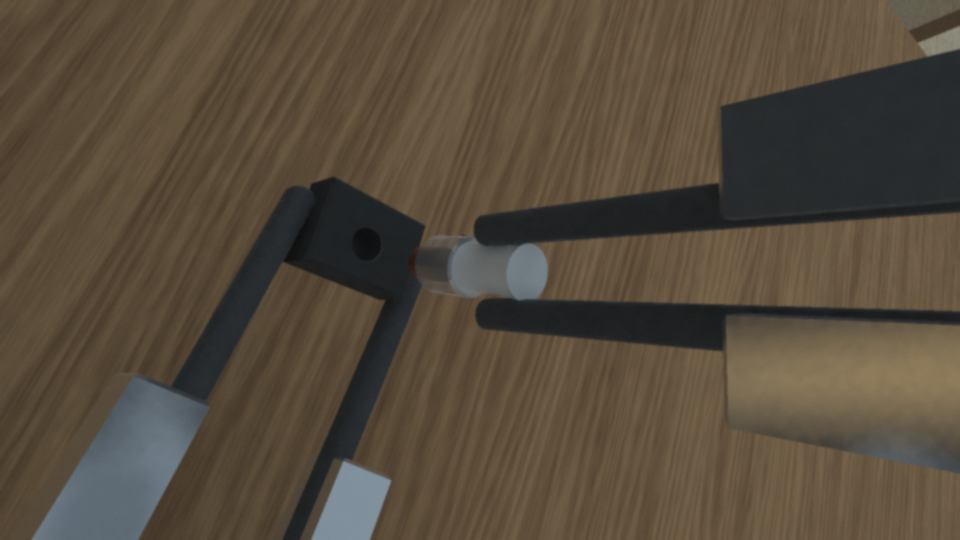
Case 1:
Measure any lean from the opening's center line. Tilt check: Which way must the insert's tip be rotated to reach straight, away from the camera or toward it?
The tip must be rotated 2° toward the camera.
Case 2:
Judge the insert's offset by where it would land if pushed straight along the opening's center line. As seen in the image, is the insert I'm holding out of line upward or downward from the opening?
downward
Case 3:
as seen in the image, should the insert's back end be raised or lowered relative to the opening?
it should be raised.
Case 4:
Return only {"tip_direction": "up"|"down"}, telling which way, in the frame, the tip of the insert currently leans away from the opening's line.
{"tip_direction": "up"}
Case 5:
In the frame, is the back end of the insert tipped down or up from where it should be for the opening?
down
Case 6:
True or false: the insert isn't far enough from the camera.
False
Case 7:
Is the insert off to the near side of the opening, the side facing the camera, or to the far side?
far
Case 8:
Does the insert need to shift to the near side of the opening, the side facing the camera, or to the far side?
near
